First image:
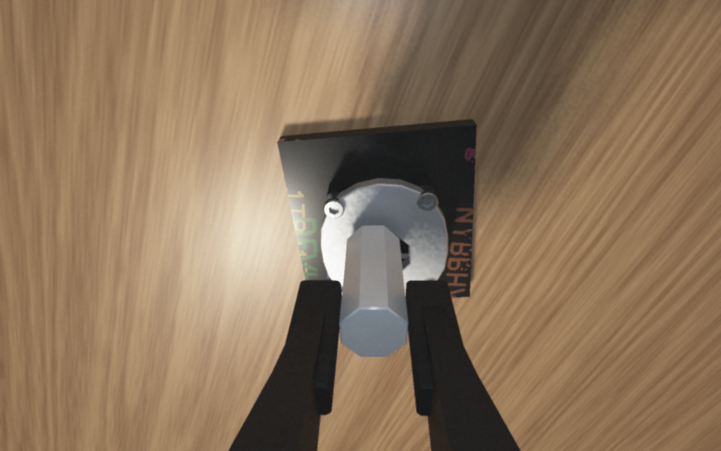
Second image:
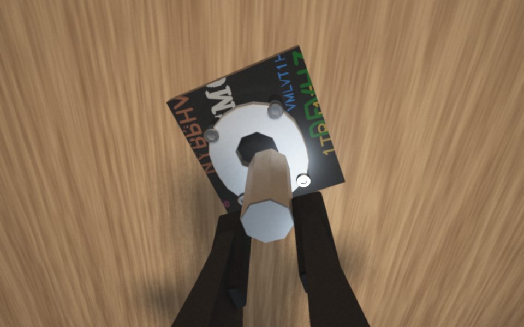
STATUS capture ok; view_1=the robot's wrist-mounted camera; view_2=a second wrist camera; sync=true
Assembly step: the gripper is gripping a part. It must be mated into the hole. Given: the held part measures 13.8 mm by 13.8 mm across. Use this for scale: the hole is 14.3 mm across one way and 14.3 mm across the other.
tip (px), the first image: (373, 247)
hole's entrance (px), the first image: (384, 256)
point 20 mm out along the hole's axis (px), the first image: (386, 304)
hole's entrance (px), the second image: (257, 152)
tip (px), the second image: (269, 166)
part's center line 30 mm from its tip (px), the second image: (267, 217)
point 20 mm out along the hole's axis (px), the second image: (253, 179)
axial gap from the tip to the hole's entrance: 3.3 mm
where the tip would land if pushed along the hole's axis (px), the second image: (269, 162)
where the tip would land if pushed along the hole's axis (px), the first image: (373, 240)
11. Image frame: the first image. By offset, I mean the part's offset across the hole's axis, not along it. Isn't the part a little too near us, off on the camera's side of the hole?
Yes
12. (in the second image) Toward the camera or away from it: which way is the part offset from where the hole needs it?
Away
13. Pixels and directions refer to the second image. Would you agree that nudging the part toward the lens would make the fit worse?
No
